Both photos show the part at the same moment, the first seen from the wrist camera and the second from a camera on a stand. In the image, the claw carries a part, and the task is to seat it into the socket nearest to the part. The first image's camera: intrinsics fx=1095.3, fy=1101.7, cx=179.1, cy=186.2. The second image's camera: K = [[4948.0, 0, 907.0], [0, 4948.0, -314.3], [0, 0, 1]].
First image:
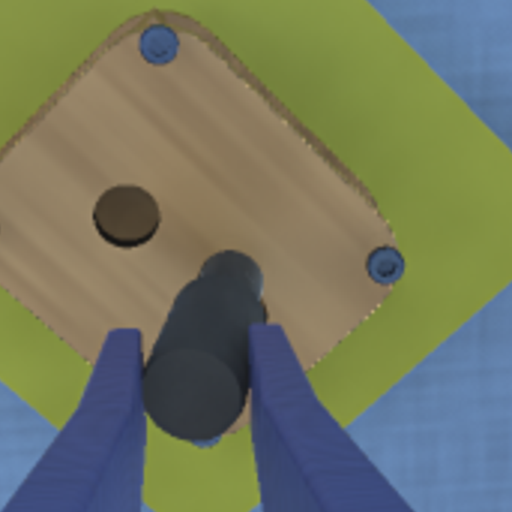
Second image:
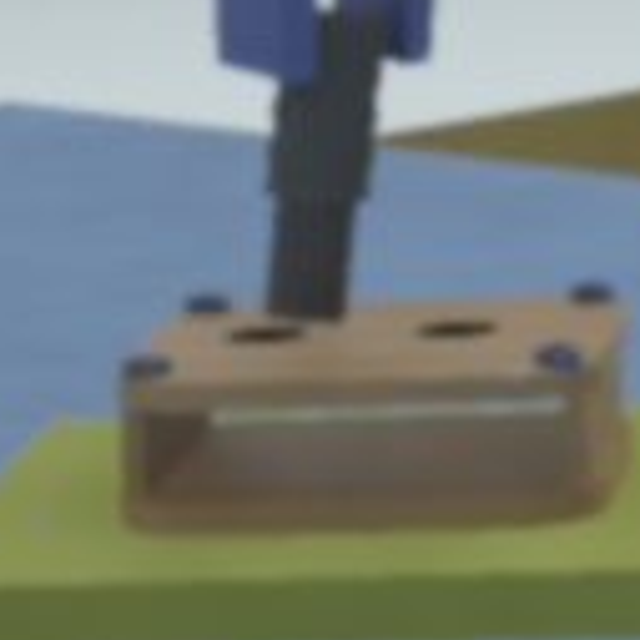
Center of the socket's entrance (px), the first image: (235, 316)
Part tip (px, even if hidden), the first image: (231, 280)
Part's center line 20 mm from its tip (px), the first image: (214, 327)
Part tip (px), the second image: (304, 319)
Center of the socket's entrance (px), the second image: (265, 335)
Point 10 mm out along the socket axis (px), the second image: (262, 263)
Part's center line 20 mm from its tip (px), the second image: (318, 172)
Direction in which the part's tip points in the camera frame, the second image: [-0.09, 0.99, -0.06]
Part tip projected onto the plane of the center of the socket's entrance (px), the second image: (305, 341)
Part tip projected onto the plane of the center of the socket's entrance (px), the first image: (230, 273)
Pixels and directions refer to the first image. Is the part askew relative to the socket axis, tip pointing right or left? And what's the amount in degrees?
10.1° right
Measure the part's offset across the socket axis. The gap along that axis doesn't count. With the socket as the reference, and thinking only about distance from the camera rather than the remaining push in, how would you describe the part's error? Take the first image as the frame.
Closer to the camera than the target
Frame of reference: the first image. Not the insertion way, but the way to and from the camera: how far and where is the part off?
8.2 mm too close to the camera
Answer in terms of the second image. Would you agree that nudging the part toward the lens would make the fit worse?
Yes
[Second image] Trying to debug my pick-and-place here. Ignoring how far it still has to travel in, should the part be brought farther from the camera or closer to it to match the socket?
Farther
